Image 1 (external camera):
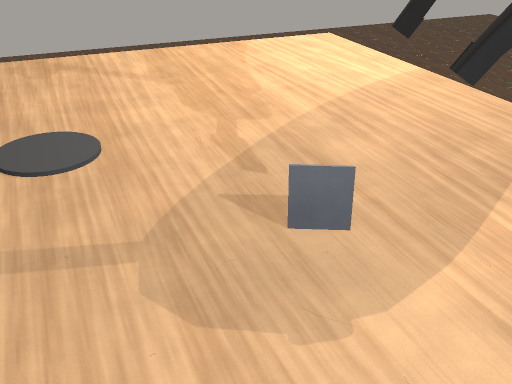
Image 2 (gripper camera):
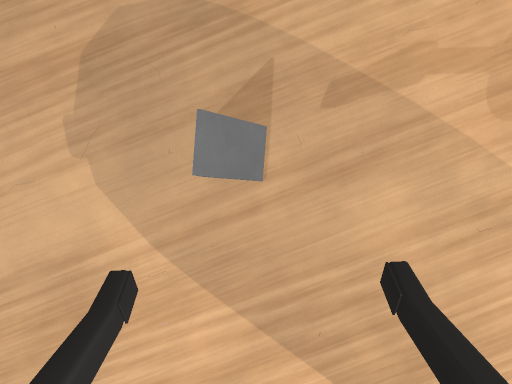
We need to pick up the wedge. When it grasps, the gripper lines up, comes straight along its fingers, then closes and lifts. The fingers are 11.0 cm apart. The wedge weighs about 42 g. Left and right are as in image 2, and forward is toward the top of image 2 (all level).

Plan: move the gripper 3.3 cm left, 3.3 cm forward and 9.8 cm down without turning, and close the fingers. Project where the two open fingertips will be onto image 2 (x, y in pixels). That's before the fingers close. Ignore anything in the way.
(137, 197) and (288, 192)

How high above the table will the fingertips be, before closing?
0.8 cm

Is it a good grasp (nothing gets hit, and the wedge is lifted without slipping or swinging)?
No.
